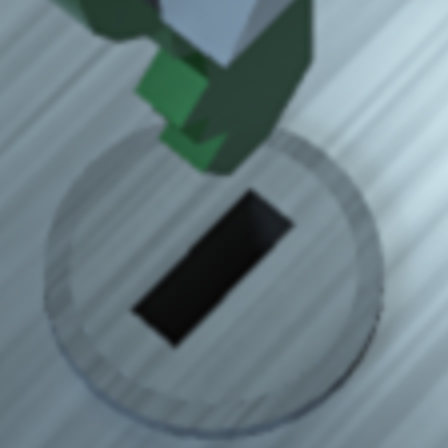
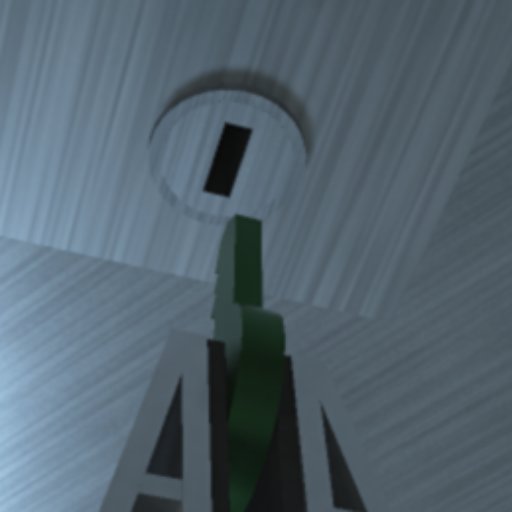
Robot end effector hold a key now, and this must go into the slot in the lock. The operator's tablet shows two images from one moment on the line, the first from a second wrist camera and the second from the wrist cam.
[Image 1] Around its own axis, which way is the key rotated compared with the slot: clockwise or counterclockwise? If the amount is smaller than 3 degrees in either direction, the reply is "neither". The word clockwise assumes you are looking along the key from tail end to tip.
neither
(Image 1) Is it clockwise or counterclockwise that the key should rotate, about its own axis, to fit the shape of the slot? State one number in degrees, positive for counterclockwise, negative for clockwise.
0
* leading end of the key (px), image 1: (228, 138)
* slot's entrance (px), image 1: (213, 267)
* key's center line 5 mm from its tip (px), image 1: (225, 88)
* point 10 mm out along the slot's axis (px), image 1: (212, 186)
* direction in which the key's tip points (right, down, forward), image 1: [0.05, 0.47, 0.88]
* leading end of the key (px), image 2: (236, 235)
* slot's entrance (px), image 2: (227, 160)
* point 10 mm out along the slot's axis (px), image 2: (229, 210)
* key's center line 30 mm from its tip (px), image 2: (232, 432)
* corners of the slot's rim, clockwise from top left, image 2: (224, 121), (253, 128), (229, 197), (202, 191)
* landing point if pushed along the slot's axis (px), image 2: (233, 157)
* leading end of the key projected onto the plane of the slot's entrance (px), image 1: (228, 266)
